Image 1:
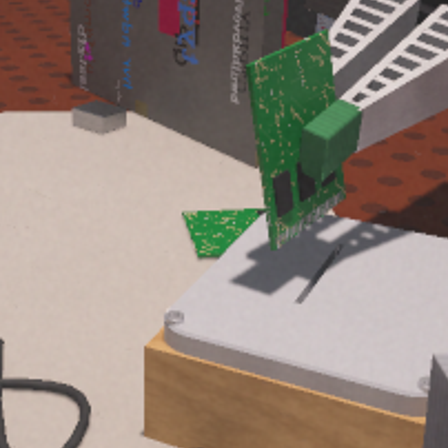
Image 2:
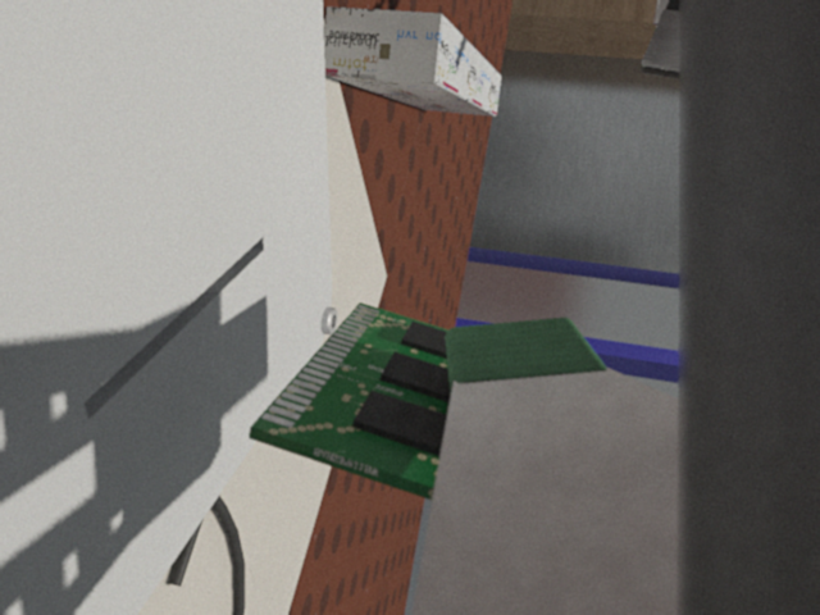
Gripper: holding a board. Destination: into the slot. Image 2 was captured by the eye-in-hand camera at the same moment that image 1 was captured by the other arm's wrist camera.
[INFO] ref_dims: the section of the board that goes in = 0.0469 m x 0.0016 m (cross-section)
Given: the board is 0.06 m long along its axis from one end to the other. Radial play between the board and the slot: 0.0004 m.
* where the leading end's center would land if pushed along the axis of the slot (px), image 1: [306, 270]
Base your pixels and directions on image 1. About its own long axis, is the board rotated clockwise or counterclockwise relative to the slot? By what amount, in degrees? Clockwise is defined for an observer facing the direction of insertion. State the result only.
clockwise, 12°
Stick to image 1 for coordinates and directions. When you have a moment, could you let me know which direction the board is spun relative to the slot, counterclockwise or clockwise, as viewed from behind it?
Clockwise
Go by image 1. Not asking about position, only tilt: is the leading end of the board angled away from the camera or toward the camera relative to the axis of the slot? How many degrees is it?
toward, 2°
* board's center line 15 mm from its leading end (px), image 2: [416, 388]
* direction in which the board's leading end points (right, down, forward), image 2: [-0.95, -0.30, 0.10]
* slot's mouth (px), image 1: [321, 271]
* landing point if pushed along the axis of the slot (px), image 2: [200, 336]
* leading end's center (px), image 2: [315, 355]
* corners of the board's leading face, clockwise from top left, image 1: [271, 250], [341, 198], [345, 199], [275, 250]
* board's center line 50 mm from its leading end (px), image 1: [293, 76]
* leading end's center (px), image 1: [310, 223]
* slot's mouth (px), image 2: [192, 310]
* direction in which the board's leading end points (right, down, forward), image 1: [0.15, 0.93, 0.35]
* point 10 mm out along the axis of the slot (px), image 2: [258, 321]
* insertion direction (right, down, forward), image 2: [-0.97, -0.14, 0.21]
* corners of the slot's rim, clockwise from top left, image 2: [84, 402], [263, 236], [264, 249], [88, 420]
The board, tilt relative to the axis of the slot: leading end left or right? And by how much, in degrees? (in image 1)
right, 11°
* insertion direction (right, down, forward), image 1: [-0.03, 0.91, 0.41]
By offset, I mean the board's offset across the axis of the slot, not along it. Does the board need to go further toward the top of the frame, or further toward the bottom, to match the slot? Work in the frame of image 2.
Further toward the top
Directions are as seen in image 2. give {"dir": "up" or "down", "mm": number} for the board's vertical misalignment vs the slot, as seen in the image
{"dir": "down", "mm": 3.4}
